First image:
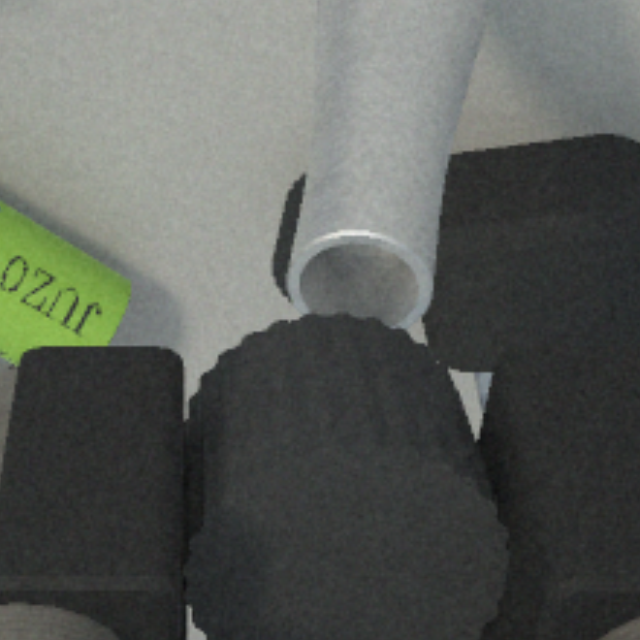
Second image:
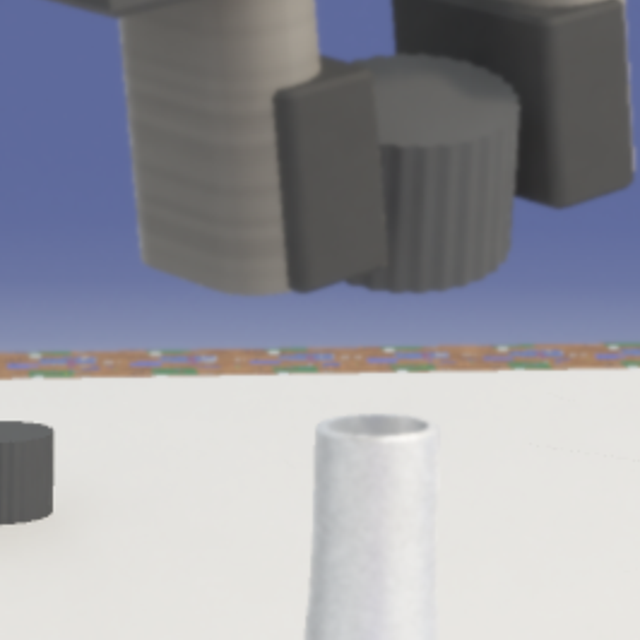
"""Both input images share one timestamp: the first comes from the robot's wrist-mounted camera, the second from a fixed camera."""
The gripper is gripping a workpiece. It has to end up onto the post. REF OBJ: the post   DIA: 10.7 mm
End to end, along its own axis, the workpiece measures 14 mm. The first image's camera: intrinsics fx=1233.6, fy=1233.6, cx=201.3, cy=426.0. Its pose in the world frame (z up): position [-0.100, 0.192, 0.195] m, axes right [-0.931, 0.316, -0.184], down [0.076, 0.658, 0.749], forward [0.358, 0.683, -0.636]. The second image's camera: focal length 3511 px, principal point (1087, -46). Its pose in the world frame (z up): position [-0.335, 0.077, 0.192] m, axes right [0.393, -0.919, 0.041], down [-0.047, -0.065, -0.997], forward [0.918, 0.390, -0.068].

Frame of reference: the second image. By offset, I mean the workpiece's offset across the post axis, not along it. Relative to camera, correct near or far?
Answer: Far
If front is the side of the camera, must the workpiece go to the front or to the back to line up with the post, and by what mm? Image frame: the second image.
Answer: To the back, 1 mm.
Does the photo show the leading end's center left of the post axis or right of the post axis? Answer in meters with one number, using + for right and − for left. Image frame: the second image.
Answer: 0.002
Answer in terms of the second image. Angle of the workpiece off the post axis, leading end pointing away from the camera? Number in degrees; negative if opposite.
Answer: 20
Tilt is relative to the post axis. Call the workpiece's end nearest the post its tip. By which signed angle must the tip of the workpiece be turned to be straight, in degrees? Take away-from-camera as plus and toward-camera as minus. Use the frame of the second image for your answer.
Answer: -20°
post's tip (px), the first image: (358, 289)
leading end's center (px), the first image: (322, 436)
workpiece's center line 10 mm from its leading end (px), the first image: (339, 534)
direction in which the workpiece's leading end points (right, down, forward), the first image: [-0.01, -0.55, 0.83]
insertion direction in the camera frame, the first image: [0.18, -0.75, 0.64]
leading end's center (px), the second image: (406, 243)
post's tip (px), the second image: (377, 425)
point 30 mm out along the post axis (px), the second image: (387, 84)
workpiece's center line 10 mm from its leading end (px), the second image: (411, 140)
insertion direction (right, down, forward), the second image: [-0.04, 1.00, 0.07]
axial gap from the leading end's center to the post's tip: 0.016 m
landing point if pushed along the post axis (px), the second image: (400, 428)
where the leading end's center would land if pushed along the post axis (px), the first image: (349, 265)
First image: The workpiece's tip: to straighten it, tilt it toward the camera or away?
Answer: Toward, by 17°.
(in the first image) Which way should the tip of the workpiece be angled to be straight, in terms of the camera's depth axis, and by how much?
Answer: Toward the camera, 17°
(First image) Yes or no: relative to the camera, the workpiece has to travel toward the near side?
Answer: No
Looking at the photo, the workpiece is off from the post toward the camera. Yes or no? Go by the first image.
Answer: Yes
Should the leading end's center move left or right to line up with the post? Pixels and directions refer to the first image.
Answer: right
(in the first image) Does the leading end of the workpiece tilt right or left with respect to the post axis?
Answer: left
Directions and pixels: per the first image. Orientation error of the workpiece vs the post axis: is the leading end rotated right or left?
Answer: left
